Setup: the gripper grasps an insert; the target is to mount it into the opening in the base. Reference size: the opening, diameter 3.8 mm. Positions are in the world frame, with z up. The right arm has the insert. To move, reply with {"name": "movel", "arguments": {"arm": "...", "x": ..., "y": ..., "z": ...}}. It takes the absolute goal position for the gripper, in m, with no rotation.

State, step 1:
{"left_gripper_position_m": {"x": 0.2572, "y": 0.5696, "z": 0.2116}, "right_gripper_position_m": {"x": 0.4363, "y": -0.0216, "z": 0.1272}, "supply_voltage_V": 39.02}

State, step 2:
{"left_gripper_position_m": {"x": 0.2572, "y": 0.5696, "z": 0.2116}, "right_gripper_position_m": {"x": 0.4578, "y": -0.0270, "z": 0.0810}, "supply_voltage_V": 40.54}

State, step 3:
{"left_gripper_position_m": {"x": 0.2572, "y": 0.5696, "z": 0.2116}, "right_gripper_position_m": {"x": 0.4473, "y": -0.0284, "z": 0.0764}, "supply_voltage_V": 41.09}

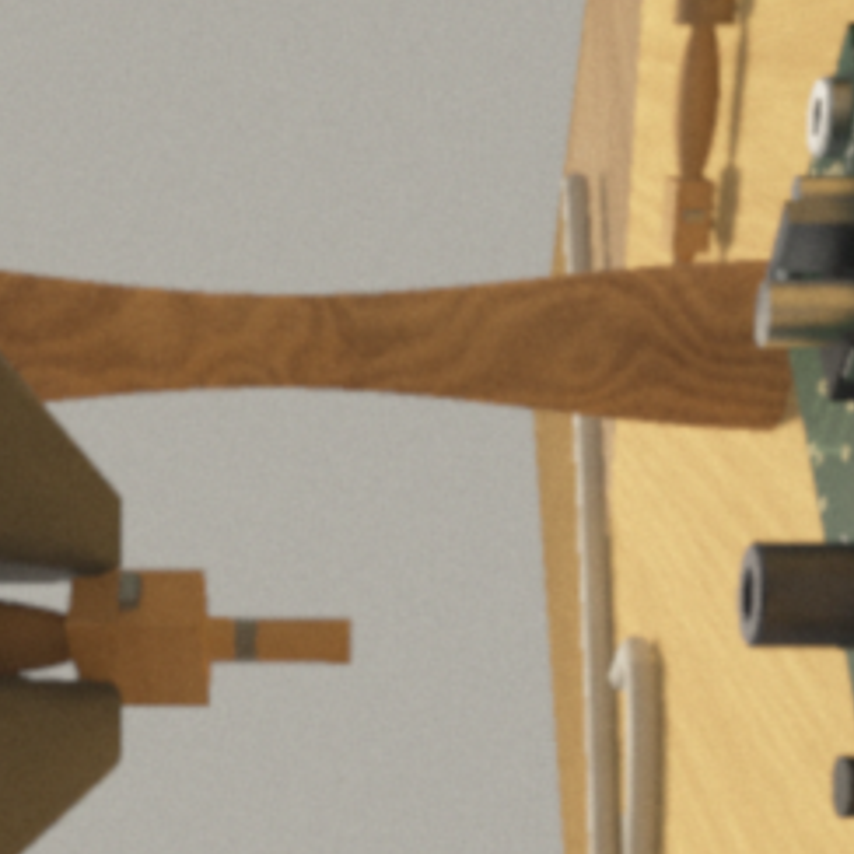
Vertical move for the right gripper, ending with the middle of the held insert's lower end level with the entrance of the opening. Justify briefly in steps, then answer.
Now at {"x": 0.4473, "y": -0.0284, "z": 0.0764}
Move by {"x": 0.0000, "y": 0.0000, "z": -0.0298}
x: 0.4473 + 0.0000 = 0.4473
y: -0.0284 + 0.0000 = -0.0284
z: 0.0764 - 0.0298 = 0.0466
Final answer: {"name": "movel", "arguments": {"arm": "right", "x": 0.4473, "y": -0.0284, "z": 0.0466}}
